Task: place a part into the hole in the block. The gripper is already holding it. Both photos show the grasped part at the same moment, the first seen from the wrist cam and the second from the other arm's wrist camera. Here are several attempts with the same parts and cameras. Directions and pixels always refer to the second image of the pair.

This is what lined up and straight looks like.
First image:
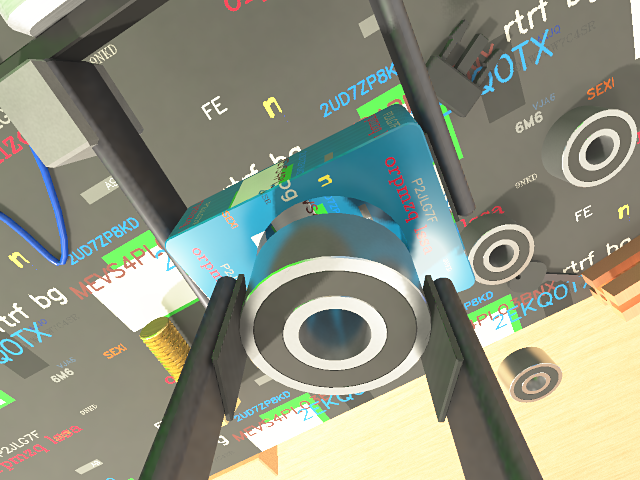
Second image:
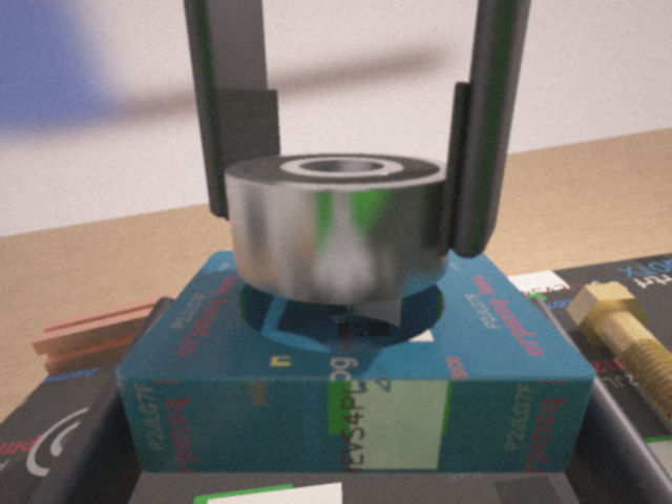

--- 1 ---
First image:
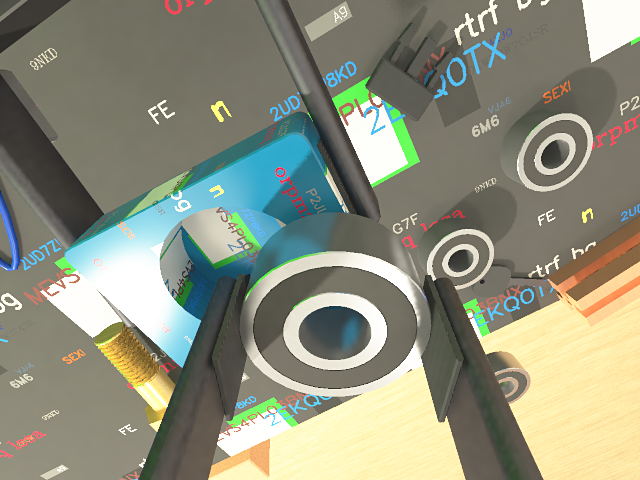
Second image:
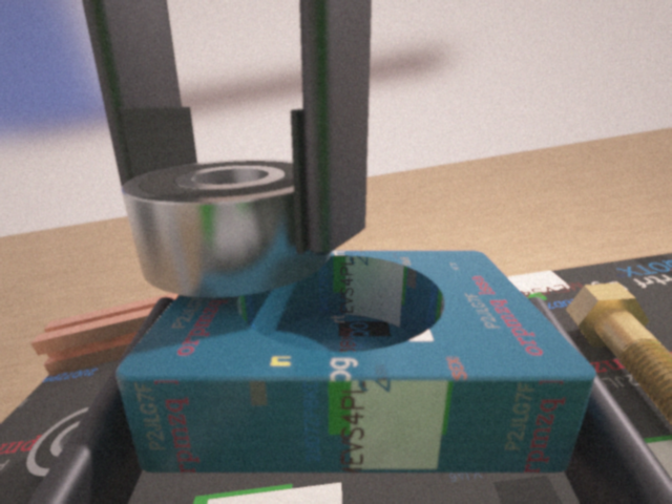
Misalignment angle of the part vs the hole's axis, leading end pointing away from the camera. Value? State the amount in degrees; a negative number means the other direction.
2
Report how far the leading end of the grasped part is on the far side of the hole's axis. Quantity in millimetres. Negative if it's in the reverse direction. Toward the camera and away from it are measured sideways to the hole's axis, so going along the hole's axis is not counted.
14.4
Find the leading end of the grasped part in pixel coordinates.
x=241, y=252
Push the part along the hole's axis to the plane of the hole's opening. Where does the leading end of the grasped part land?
x=243, y=271
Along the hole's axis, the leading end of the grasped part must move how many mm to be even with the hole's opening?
5.1 mm
